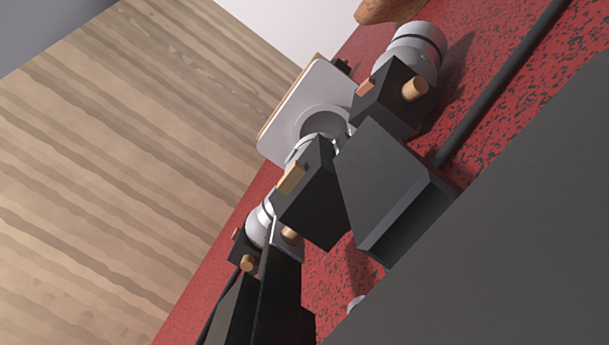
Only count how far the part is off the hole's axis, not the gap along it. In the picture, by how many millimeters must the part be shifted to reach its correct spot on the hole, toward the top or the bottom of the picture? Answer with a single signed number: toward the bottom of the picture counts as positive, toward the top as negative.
-6 mm

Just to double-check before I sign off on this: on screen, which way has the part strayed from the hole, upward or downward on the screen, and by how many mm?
Downward, 6 mm

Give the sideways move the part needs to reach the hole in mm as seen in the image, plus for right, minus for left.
+4 mm

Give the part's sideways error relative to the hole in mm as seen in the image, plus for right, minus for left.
-4 mm
